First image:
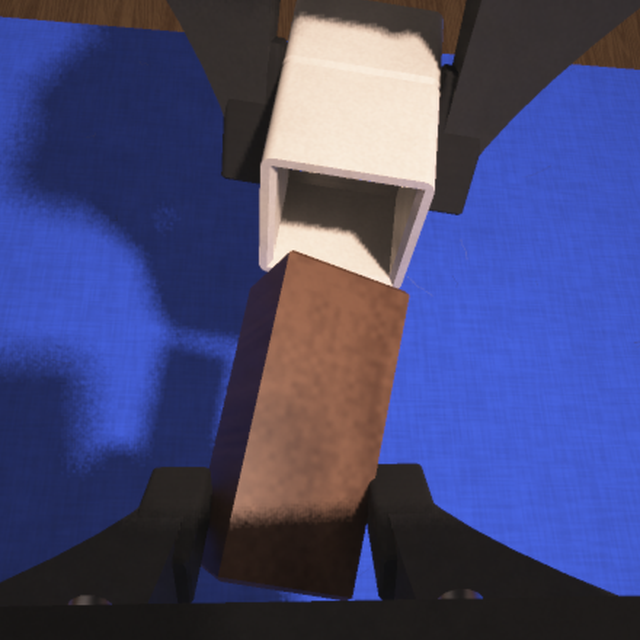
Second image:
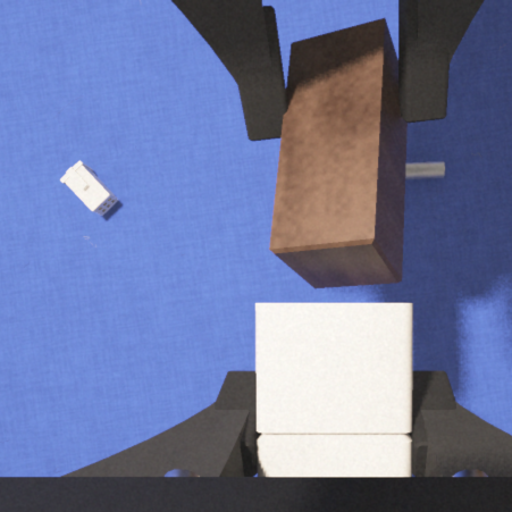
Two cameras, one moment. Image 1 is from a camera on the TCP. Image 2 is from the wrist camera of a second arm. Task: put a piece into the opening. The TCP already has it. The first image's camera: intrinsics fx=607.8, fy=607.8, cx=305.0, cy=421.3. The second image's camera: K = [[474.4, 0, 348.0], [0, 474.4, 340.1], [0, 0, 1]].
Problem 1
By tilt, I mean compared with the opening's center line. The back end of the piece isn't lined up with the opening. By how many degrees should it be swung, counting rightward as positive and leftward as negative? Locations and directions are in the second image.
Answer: -4°
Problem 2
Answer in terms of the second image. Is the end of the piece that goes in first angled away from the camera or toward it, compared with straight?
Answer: toward
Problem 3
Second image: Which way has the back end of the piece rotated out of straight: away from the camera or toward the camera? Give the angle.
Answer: Away from the camera, 16°
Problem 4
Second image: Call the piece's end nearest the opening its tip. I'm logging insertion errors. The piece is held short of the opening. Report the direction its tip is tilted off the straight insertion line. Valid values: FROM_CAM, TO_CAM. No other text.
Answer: TO_CAM
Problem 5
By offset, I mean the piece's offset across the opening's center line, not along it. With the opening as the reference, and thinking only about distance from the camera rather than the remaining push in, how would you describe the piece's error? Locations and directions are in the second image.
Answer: Further from the camera than the target
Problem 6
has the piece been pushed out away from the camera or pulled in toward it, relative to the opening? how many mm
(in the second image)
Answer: pushed out away from the camera, 6 mm
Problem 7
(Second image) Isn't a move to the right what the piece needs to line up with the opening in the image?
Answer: No
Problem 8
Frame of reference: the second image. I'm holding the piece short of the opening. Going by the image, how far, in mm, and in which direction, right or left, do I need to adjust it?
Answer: 1 mm, left
